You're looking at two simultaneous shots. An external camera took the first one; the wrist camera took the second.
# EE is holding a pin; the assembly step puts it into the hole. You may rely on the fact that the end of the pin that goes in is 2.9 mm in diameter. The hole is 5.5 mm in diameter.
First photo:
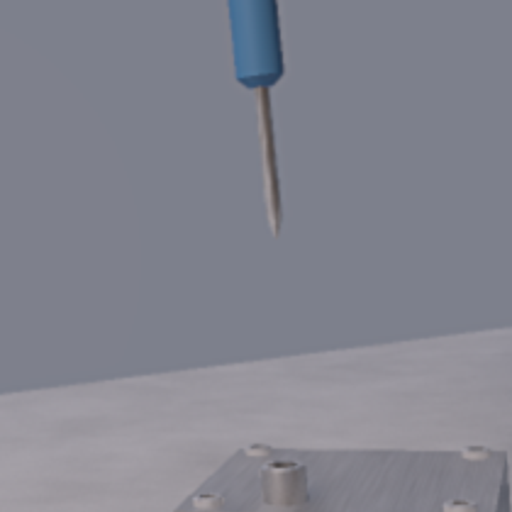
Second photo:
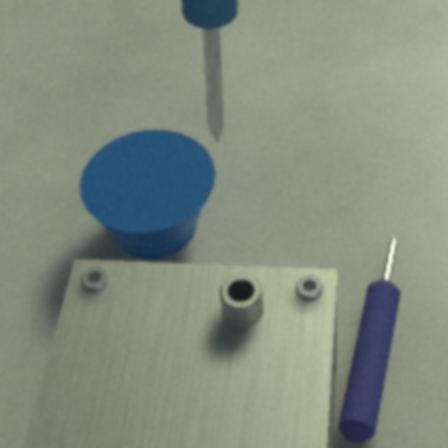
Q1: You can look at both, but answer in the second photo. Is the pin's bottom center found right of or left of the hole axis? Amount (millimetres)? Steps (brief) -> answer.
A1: Bottom at [217, 142], hole at [241, 290]
Gap along the axis ≈ 43.1 mm
Pushed straight in, it lands at [231, 288]
Its miss has a component of 9.4 px left
Scale that way ≈ 5.06 px/mm
Offset = 9.4 / 5.06 = 1.9 mm
Answer: left, 1.9 mm

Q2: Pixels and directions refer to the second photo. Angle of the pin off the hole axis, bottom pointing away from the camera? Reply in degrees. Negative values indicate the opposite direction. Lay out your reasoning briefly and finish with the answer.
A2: If it were straight, the pin would be seen about 43° from end-on
It's seen about 42° from end-on
Its tail end leans 43 - 42 = 1° closer to the camera, so its bottom points farther from the camera
Answer: 1

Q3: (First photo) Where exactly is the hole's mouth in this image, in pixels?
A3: [282, 464]

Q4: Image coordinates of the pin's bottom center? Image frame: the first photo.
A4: [276, 238]

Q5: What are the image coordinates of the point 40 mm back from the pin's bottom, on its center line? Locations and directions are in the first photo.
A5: [254, 26]

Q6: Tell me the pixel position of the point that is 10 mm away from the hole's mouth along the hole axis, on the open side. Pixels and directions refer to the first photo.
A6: [278, 412]

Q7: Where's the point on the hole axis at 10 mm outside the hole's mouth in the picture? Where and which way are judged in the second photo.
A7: [238, 260]

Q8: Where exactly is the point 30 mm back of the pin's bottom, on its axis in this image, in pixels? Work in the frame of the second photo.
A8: [210, 13]

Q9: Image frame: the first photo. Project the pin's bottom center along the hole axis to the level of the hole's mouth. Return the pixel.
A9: [292, 465]

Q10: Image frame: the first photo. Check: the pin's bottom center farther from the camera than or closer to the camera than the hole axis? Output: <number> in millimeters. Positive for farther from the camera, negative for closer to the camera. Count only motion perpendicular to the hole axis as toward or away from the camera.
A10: -0.8
